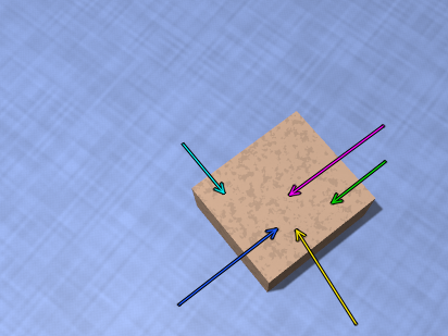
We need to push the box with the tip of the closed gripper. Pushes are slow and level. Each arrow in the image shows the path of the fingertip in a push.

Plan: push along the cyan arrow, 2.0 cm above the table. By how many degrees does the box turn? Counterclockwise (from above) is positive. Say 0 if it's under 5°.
15
